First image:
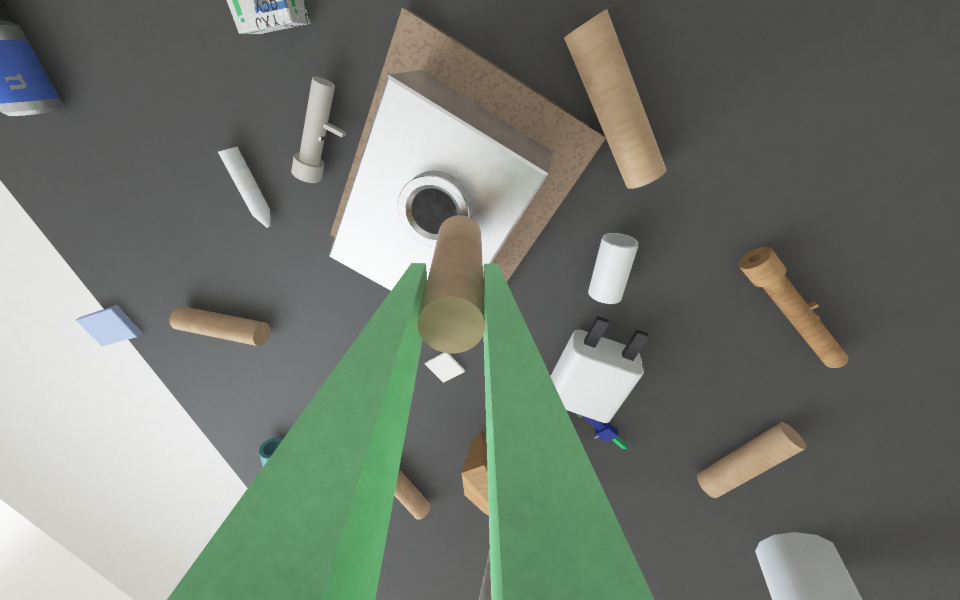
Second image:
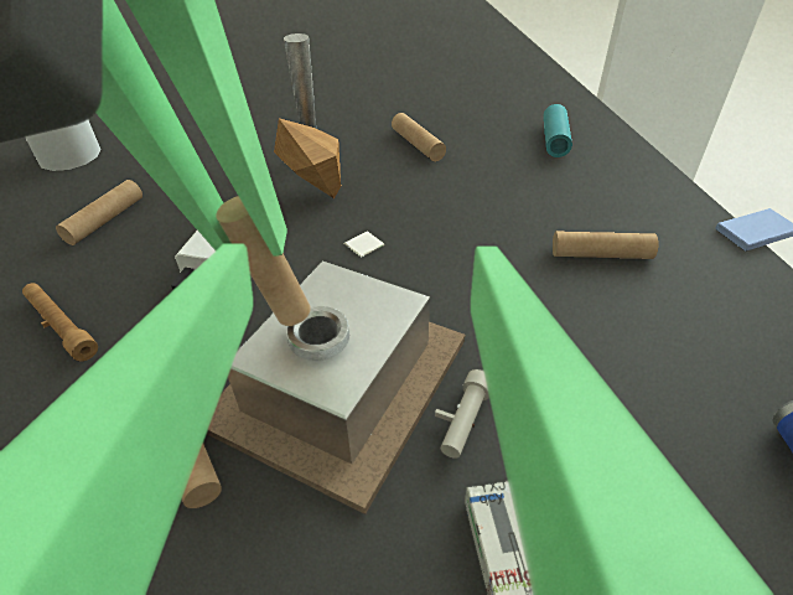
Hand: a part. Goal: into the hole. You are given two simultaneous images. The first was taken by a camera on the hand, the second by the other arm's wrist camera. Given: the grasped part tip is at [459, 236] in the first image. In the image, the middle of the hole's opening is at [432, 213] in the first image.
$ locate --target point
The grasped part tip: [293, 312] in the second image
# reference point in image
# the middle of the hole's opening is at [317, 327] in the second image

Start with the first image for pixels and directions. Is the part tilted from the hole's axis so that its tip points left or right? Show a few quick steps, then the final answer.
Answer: Tip at [459, 236]
50 mm back along its center line: [454, 297]
If it were straight, that would be at [417, 304]
The difference has a component of 36.3 px right
At about 3.39 px/mm, that's 36.3 / 3.39 = 10.7 mm
Its rear end leans asin(10.7 / 50) = 12° that way, so its tip points left
Answer: Left
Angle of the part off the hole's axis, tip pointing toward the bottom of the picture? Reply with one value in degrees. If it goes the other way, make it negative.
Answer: 3
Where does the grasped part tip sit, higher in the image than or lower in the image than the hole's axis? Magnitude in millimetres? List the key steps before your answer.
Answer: Tip at [459, 236], hole at [432, 213]
Gap along the axis ≈ 3.2 mm
Pushed straight in, it lands at [461, 233]
Its miss has a component of 17.3 px toward the bottom of the picture
Scale that way ≈ 2.39 px/mm
Offset = 17.3 / 2.39 = 7.2 mm
Answer: 7.2 mm lower
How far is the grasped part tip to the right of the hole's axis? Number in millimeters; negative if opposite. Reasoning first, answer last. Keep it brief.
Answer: Tip at [459, 236], hole at [432, 213]
Gap along the axis ≈ 3.2 mm
Pushed straight in, it lands at [461, 233]
Its miss has a component of 28.6 px right
Scale that way ≈ 2.44 px/mm
Offset = 28.6 / 2.44 = 11.7 mm
Answer: 11.7
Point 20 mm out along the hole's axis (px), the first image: [415, 233]
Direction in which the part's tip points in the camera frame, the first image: [-0.01, -0.49, 0.87]
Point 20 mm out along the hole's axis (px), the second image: [312, 297]
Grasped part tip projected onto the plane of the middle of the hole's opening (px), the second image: [294, 317]
